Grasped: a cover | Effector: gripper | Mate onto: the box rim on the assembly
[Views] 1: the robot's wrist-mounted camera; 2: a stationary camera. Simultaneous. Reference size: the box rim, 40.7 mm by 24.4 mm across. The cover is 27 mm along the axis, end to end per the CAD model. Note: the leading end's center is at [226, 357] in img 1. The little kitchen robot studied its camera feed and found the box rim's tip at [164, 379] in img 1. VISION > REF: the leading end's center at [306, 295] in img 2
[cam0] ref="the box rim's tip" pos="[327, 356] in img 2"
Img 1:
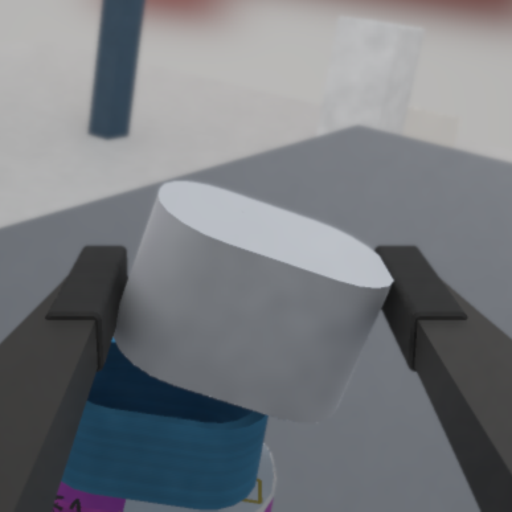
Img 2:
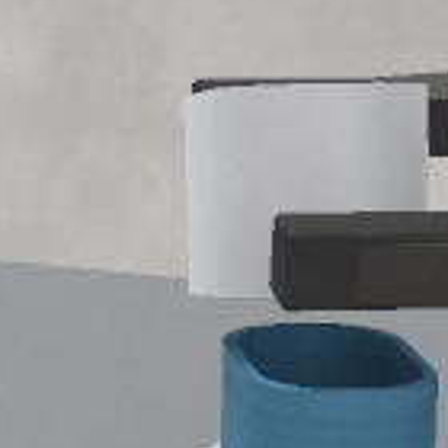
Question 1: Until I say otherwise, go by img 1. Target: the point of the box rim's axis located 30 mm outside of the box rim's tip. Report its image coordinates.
[186, 230]
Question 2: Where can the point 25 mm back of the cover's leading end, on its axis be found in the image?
[272, 239]
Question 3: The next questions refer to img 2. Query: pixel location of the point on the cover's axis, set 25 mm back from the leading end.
[302, 105]
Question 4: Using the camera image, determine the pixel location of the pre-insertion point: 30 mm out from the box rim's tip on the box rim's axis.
[334, 126]
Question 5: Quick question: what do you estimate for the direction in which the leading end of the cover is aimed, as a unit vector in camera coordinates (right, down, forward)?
[0.02, 1.00, 0.09]
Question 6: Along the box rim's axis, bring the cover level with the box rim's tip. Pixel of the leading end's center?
[305, 338]
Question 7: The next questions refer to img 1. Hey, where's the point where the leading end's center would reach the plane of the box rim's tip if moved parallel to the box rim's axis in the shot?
[221, 384]
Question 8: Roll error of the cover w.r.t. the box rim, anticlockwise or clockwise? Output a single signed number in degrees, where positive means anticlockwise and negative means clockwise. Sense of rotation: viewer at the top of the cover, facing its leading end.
1
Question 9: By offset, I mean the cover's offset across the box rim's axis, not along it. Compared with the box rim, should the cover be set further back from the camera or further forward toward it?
Further forward
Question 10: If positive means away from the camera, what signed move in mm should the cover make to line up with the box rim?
-1.0 mm
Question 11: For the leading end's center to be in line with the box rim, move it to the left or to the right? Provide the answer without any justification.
left
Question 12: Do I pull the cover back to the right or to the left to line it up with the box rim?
left
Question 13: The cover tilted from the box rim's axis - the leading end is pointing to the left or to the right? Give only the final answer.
left
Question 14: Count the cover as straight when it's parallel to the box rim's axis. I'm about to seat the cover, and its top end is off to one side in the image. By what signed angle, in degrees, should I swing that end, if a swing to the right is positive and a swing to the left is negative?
-11°
